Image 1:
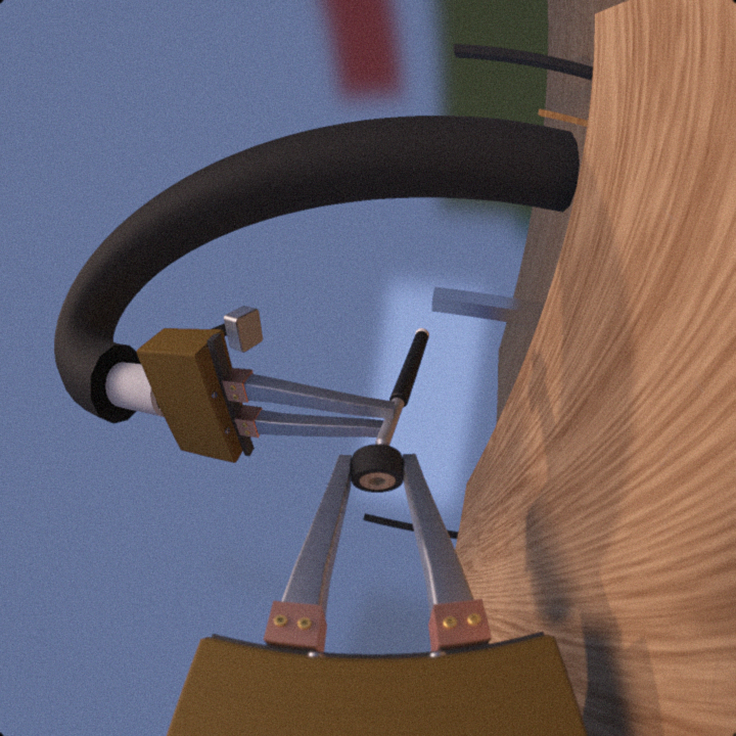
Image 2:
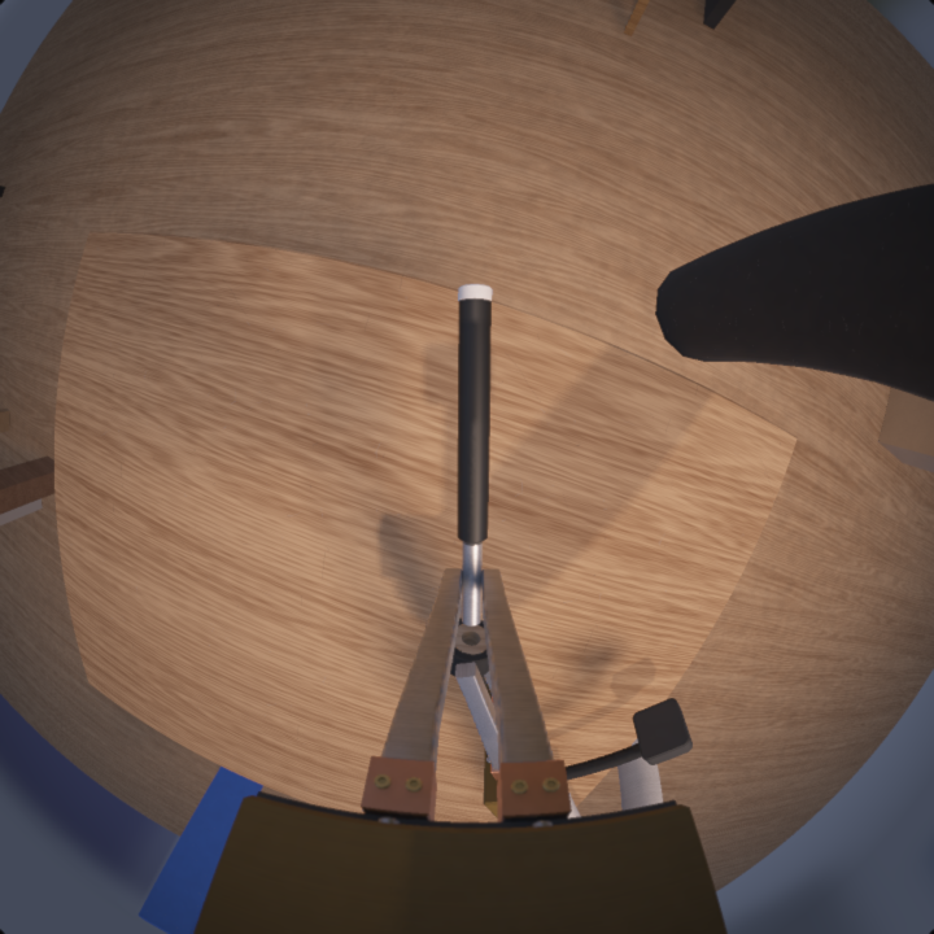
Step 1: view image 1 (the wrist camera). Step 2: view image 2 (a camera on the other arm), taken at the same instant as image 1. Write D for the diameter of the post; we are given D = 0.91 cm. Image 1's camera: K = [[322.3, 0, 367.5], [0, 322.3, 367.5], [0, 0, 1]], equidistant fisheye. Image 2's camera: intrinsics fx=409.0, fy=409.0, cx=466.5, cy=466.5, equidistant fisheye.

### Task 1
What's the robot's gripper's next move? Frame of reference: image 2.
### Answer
Swing the gripped item's rear end 8° right and 17° toward the camera, pivoting on its leading end. Then guide it straight on.
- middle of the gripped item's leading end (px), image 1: [377, 457]
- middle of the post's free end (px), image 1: [381, 446]
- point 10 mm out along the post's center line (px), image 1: [376, 458]
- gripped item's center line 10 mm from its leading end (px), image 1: [377, 471]
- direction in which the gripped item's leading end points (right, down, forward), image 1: [0.01, -0.67, 0.75]
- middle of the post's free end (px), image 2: [471, 623]
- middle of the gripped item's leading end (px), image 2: [471, 638]
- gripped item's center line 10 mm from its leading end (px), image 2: [467, 649]
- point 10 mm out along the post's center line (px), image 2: [471, 640]
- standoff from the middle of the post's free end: 9 mm
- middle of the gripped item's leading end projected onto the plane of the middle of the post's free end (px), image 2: [471, 623]
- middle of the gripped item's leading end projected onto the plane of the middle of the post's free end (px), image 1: [381, 446]
